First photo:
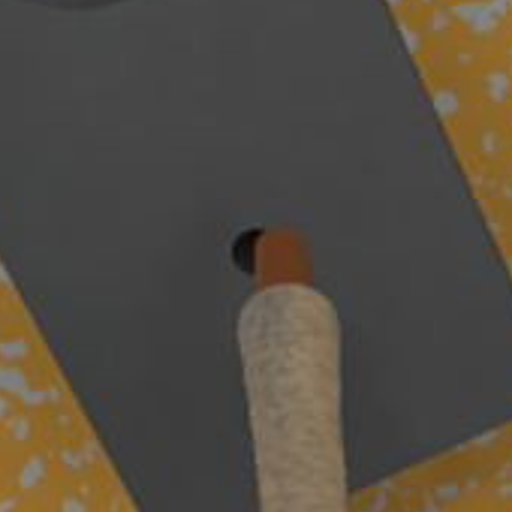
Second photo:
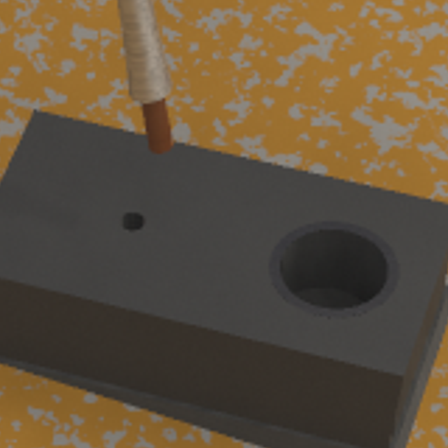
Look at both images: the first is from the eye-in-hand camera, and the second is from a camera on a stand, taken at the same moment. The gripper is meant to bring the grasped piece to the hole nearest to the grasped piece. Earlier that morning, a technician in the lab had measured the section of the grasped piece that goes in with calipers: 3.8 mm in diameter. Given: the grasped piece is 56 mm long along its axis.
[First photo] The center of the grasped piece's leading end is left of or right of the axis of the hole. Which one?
Right

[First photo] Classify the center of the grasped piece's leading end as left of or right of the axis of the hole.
Right

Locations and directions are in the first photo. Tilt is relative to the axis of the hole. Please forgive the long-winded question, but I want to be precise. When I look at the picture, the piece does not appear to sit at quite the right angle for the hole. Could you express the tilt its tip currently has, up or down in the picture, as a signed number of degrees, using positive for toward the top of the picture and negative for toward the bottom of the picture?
+15°

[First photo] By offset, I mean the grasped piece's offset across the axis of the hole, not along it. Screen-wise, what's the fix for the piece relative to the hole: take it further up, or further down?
Take it further down on the screen.

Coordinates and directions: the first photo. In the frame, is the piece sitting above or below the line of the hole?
Above
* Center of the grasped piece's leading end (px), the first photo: x=280, y=248
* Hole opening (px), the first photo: x=256, y=252
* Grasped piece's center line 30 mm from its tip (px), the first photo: x=304, y=507
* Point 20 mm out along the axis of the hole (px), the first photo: x=260, y=321
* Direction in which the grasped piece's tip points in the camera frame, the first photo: [-0.07, -0.54, 0.84]
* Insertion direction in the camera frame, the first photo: [-0.06, -0.30, 0.95]
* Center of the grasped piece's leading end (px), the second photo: x=161, y=146
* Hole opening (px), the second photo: x=132, y=221
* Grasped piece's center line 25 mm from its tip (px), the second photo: x=136, y=8
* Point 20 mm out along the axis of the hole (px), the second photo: x=138, y=132
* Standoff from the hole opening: 22.1 mm
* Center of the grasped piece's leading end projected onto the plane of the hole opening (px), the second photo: x=153, y=244
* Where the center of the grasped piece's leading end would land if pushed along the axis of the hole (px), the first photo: x=272, y=181
